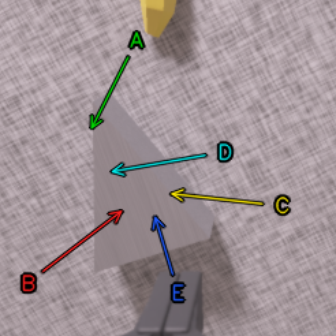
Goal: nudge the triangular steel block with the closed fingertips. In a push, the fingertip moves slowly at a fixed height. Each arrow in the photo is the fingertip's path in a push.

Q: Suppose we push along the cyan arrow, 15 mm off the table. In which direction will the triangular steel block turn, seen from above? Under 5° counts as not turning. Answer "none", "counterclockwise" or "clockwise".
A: counterclockwise
